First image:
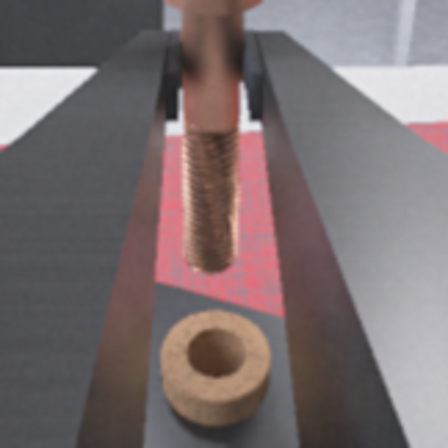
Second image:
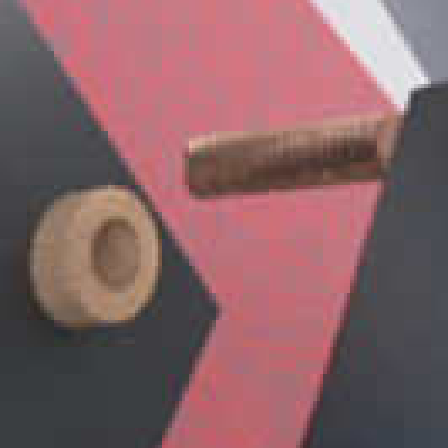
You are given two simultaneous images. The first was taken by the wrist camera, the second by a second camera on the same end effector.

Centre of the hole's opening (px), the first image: (216, 352)
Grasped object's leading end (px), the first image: (210, 256)
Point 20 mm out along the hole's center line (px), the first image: (216, 280)
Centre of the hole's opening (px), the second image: (117, 253)
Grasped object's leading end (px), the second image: (199, 168)
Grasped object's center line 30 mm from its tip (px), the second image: (350, 151)
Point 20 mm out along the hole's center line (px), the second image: (218, 237)
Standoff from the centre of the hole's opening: 13.9 mm
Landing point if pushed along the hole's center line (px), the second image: (132, 180)
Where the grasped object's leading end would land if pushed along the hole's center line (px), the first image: (209, 302)
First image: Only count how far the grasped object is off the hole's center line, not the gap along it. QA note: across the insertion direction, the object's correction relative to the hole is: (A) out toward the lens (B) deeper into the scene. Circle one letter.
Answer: A
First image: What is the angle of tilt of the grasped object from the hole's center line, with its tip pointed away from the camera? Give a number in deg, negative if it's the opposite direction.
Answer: +4
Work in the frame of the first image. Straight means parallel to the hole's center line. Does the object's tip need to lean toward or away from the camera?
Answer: It needs to lean toward the camera.
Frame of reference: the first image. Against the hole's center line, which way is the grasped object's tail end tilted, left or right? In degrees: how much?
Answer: 0°
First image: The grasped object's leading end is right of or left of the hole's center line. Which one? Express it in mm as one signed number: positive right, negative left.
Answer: -1.5
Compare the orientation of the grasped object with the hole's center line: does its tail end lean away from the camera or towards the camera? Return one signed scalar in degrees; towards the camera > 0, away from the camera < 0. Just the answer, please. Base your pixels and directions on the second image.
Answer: +2
